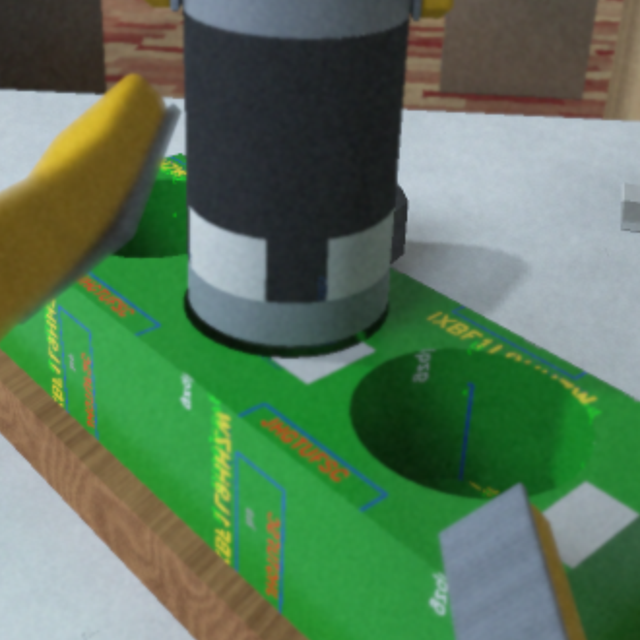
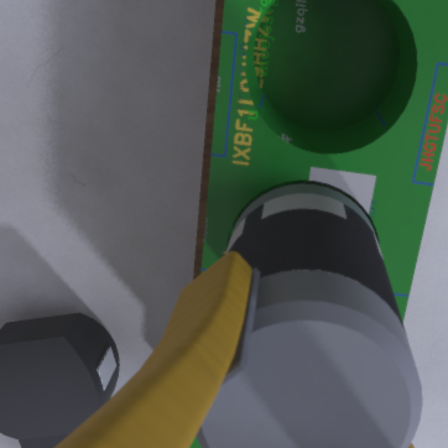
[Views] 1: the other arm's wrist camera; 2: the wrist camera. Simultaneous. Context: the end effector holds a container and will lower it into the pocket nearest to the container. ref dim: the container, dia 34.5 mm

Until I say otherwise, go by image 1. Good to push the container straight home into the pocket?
Yes. It's lined up and straight, so push it straight in.
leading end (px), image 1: (288, 300)
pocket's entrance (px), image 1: (286, 300)
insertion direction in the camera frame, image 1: [-0.03, 0.90, 0.44]
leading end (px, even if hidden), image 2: (303, 253)
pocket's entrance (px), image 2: (303, 255)
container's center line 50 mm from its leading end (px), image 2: (304, 362)
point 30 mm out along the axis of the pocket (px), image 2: (303, 311)
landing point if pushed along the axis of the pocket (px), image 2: (303, 253)
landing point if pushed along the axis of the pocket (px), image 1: (288, 301)
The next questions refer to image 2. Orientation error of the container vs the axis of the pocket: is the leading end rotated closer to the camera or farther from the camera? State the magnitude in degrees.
0°
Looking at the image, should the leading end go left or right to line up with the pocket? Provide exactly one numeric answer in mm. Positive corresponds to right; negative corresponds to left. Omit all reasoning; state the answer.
0.0
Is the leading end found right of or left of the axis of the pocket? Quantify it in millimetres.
0.0 mm
